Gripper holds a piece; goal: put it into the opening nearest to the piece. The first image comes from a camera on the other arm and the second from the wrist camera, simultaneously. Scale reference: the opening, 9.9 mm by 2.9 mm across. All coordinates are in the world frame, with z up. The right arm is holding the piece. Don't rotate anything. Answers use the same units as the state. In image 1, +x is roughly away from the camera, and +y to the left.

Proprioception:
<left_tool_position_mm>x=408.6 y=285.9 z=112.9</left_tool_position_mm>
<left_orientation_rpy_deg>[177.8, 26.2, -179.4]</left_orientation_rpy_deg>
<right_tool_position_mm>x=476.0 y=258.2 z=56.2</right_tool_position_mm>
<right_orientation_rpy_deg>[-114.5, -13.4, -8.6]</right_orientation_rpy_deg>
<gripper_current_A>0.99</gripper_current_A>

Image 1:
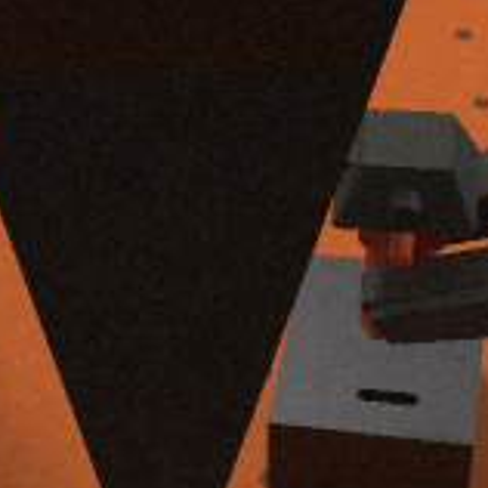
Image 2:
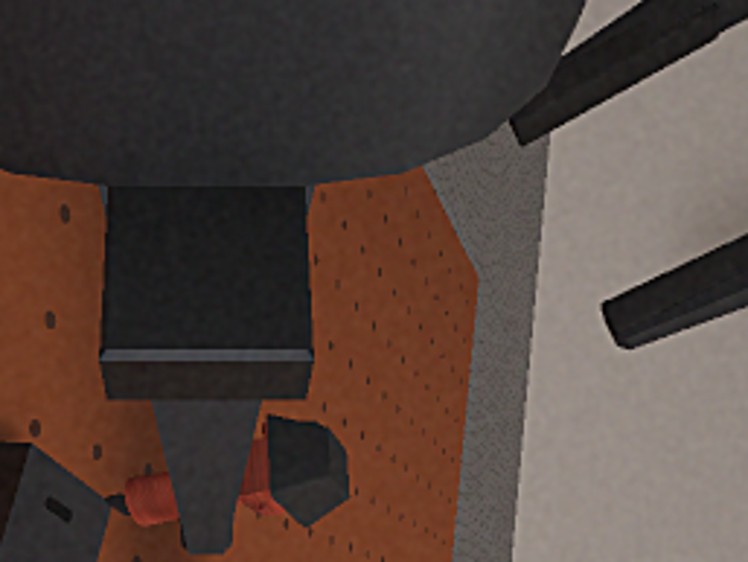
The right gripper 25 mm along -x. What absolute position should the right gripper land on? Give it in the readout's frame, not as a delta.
x=451.0 y=258.2 z=56.2
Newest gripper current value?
0.99 A
